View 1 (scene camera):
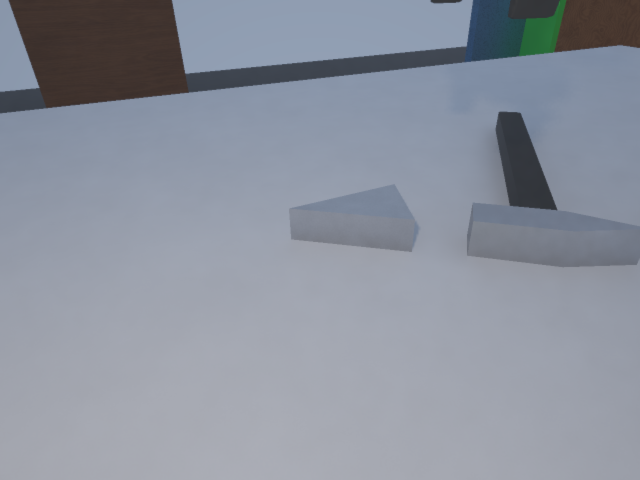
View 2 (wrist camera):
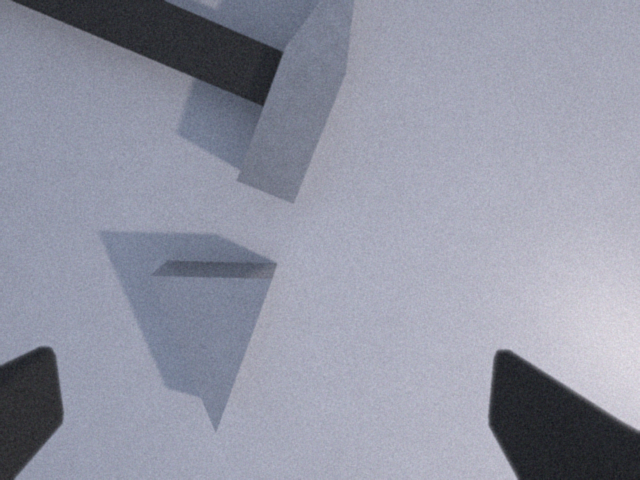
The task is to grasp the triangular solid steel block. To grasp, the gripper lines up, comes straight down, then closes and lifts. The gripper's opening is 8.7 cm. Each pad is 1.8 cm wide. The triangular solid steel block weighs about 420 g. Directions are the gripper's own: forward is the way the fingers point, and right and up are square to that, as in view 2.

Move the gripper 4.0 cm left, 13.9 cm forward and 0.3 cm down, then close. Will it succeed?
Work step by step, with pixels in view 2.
Open fingertips: (128, 237) and (310, 237)
Their height above the table: 0.5 cm
Way in: clear.
Between the pads: nothing. They close 0.4 cm to the side of it.
Answer: No.
